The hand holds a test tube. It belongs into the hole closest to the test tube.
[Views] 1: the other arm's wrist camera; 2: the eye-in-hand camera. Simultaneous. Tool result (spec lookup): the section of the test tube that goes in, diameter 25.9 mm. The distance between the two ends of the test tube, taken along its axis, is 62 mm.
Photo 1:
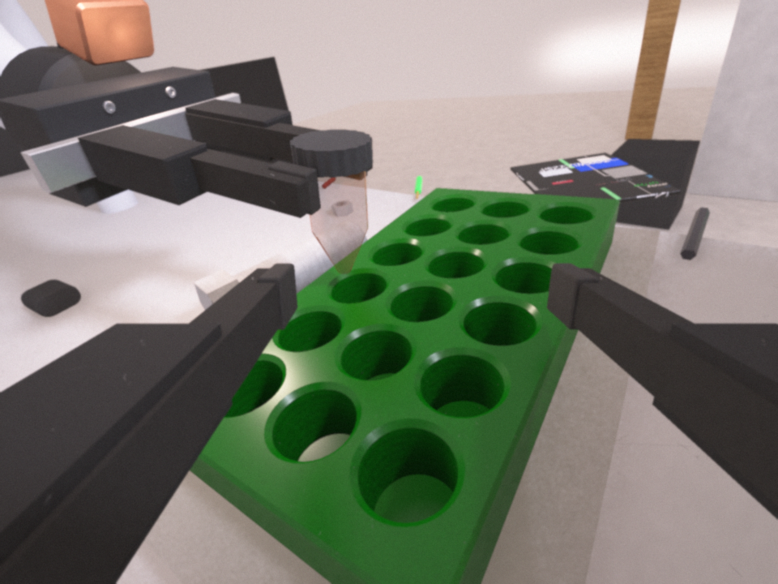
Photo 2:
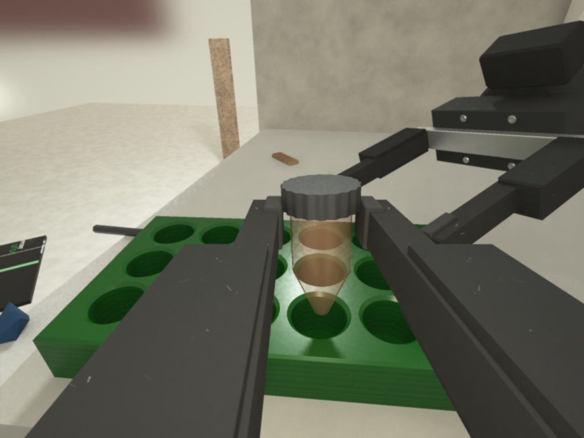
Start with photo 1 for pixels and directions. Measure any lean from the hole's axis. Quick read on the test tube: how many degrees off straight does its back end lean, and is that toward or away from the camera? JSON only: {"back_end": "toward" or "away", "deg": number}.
{"back_end": "toward", "deg": 4}
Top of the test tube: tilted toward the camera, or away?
Toward
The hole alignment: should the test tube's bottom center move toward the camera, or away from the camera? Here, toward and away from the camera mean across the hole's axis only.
Toward
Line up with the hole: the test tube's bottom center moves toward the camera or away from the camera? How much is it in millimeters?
Toward, 3.2 mm
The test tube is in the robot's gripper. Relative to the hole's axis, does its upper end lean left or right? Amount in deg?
Right, 7 deg
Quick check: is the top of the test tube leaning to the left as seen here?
No.
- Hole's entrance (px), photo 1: [358, 284]
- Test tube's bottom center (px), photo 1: [344, 270]
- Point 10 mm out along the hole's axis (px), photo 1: [354, 267]
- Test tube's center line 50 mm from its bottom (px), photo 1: [334, 169]
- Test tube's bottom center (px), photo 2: [321, 310]
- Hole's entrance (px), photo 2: [318, 313]
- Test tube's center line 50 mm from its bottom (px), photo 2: [320, 211]
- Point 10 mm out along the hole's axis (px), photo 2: [319, 298]
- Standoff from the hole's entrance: 7.7 mm
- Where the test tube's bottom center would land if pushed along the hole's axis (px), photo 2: [321, 322]
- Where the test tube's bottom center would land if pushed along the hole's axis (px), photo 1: [347, 283]
